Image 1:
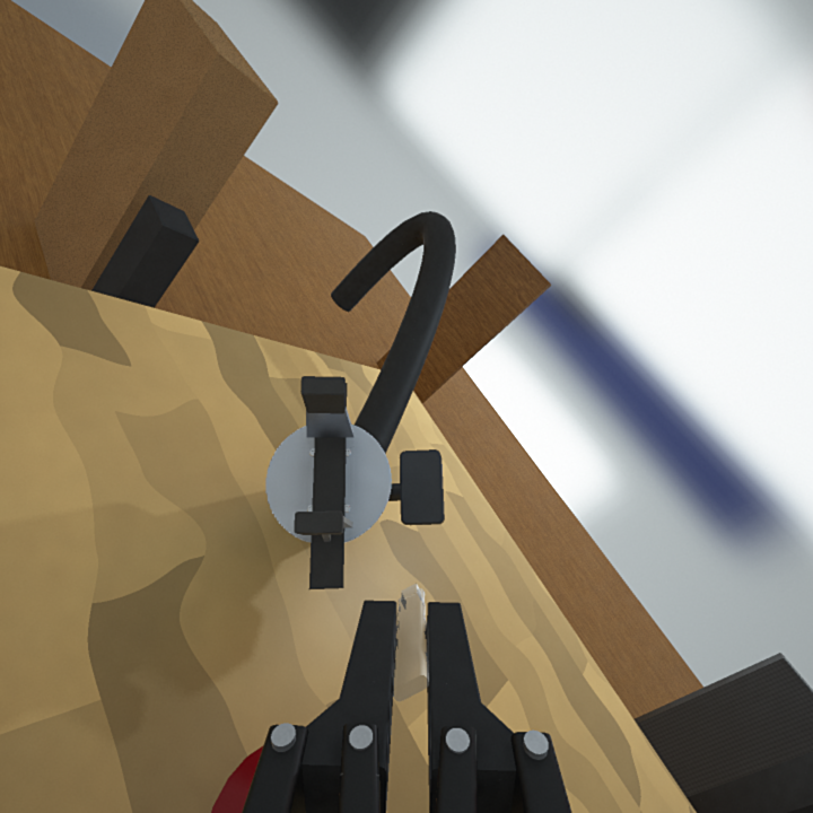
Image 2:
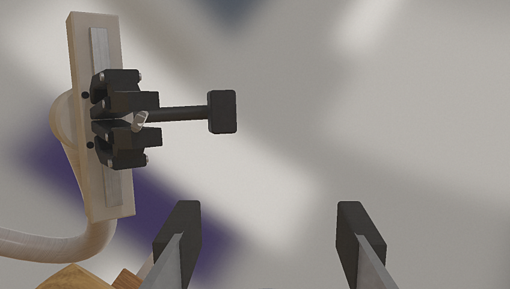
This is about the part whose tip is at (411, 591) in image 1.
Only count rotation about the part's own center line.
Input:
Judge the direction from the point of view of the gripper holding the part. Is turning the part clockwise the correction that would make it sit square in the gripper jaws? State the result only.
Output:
yes
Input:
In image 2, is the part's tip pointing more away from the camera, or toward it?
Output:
toward
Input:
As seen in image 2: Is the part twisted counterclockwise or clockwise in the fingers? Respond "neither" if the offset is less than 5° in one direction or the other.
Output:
clockwise
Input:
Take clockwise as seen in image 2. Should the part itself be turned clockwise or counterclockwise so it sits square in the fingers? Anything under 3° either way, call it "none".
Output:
counterclockwise
